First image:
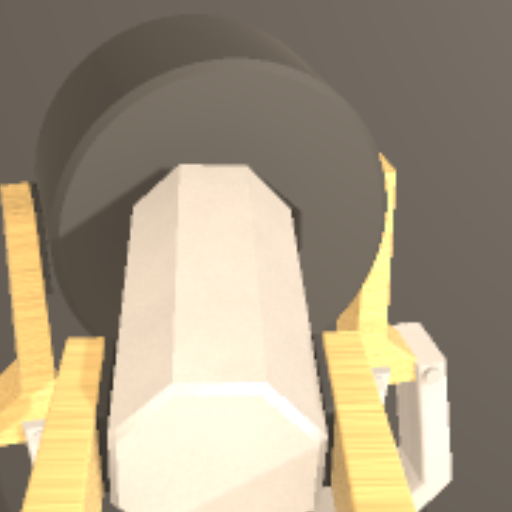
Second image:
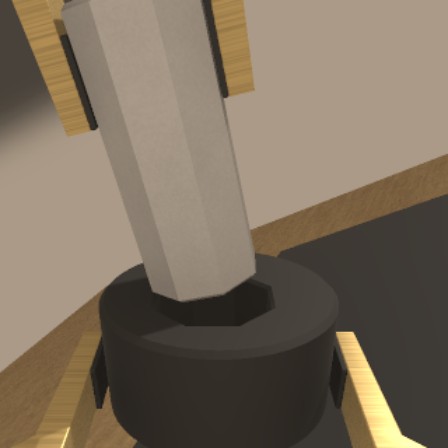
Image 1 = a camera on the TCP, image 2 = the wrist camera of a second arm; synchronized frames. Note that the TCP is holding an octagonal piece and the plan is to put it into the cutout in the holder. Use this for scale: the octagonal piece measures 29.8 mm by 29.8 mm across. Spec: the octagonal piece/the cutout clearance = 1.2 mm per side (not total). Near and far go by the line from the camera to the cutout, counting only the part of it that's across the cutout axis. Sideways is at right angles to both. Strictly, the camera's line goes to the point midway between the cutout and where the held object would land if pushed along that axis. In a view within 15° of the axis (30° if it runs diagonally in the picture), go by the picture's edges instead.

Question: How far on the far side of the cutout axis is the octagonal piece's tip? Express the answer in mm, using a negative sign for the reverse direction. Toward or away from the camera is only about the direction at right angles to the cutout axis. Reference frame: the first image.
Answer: -6.7
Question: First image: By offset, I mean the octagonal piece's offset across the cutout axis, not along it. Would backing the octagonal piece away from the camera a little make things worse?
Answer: No
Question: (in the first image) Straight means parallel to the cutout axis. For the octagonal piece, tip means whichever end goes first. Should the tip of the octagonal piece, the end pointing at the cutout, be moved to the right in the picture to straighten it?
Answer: No
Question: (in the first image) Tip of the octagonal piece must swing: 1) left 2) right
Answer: 1
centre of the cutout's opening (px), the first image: (218, 254)
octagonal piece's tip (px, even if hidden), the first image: (211, 233)
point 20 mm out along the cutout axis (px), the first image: (244, 300)
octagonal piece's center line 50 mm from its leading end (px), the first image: (215, 385)
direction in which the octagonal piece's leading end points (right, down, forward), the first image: [-0.03, -0.58, 0.82]
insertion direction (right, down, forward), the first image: [-0.25, -0.52, 0.82]
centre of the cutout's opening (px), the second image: (213, 296)
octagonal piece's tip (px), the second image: (205, 276)
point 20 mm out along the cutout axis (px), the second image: (212, 228)
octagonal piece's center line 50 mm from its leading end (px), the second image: (157, 91)
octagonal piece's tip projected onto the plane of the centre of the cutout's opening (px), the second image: (205, 287)
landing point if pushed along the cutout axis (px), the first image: (207, 226)
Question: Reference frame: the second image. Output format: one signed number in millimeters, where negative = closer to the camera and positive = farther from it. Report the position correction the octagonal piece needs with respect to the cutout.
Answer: -6.4
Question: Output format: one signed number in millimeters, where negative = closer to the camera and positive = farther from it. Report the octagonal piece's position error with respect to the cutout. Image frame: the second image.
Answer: 6.4
